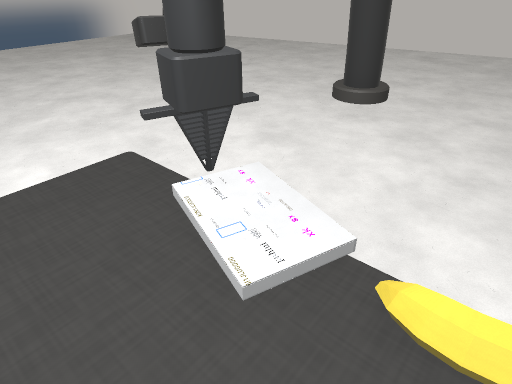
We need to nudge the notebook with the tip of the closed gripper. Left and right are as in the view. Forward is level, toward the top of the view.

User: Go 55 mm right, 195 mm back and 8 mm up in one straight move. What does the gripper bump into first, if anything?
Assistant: The notebook
